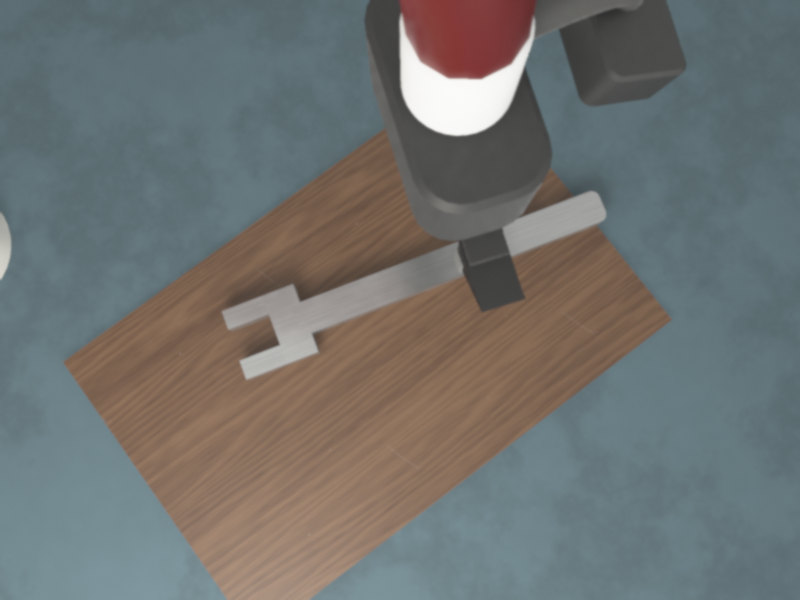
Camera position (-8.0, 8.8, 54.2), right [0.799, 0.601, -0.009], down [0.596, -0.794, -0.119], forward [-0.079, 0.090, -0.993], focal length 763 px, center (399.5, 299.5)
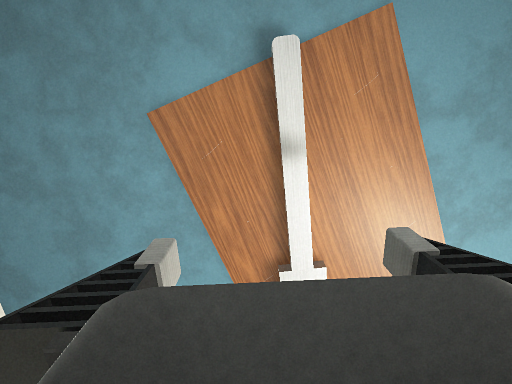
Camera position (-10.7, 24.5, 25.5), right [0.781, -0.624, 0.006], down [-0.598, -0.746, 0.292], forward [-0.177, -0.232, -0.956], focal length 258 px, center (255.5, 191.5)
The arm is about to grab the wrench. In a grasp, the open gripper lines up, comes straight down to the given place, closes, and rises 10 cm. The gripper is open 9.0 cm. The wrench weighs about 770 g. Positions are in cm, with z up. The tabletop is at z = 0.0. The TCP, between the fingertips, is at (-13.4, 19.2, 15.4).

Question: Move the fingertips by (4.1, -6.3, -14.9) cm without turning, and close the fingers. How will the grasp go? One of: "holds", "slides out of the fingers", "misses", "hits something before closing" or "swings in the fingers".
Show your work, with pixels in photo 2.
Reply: Open fingertips: (291, 199) and (380, 194)
Their height above the table: 0.5 cm
Way in: a finger hits the wrench at (291, 210).
Answer: hits something before closing
